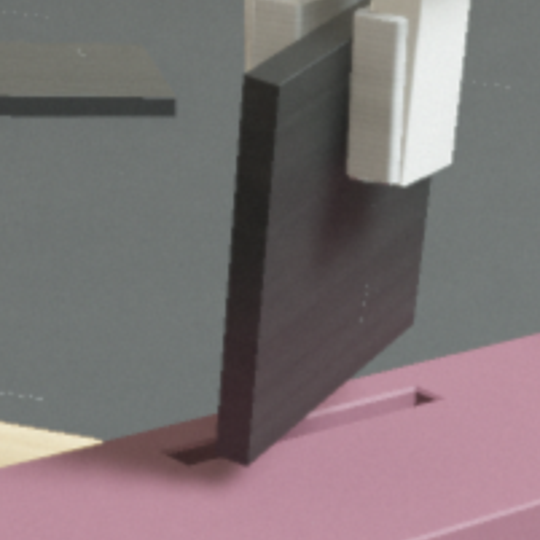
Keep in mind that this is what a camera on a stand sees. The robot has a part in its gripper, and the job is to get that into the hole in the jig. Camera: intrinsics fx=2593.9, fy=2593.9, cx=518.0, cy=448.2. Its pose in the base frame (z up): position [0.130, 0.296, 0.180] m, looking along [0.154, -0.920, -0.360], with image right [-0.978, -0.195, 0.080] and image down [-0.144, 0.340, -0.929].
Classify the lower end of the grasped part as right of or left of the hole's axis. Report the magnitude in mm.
Right, 2 mm
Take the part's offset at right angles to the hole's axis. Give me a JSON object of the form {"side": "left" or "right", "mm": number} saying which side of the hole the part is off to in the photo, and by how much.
{"side": "right", "mm": 2}
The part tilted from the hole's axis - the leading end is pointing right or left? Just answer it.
Left
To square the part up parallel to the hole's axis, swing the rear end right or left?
Left
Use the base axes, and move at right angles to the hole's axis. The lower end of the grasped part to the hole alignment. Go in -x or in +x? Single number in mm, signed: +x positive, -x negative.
3
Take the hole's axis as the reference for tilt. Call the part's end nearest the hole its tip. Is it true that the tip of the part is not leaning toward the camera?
Yes
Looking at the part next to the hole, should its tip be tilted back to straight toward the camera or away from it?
Its tip should be tilted back toward the camera.
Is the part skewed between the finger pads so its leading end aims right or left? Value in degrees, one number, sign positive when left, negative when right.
8
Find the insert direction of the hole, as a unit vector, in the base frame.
[0.00, 0.00, -1.00]
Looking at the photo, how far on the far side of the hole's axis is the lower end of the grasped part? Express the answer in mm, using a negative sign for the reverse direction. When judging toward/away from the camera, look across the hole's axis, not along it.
-7
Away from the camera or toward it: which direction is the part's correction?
Away from the camera.
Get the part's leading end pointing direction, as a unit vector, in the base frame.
[0.08, -0.18, -0.98]
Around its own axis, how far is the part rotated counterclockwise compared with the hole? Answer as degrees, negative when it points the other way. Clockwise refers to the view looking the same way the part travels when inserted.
20
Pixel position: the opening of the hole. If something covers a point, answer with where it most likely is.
[307, 423]
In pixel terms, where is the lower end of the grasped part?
[318, 387]
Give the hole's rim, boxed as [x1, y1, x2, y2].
[163, 387, 440, 464]
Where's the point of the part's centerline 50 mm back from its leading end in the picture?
[347, 100]
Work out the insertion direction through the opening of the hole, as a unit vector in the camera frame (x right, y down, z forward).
[-0.08, 0.93, 0.36]
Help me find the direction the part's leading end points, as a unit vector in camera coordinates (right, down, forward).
[-0.13, 0.83, 0.54]
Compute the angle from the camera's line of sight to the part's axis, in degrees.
58°
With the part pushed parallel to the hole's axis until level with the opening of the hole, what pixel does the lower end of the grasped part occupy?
[315, 440]
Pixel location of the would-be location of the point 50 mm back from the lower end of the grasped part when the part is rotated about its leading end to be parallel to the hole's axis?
[336, 77]
